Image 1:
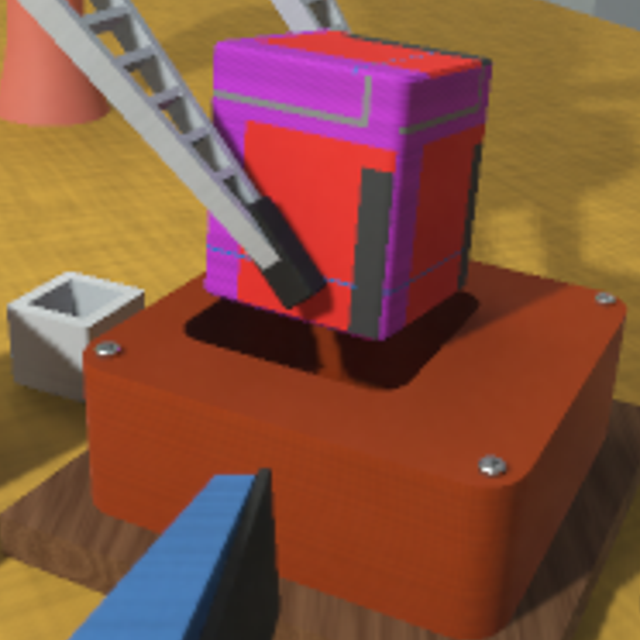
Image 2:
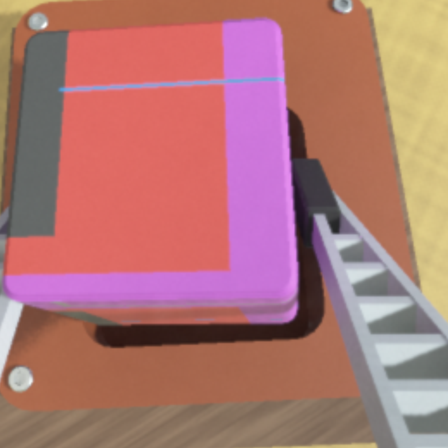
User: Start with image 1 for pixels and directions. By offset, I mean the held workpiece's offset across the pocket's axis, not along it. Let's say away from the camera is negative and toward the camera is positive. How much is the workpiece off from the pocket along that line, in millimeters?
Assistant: -2 mm

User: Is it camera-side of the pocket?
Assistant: No.

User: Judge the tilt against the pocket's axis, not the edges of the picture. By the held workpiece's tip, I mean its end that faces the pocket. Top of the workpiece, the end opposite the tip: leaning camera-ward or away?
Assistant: Away

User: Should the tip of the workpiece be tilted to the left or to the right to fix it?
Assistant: The tip should be tilted to the right.

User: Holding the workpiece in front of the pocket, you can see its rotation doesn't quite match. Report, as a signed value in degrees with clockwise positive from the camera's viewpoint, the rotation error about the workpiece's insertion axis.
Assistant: +2 degrees
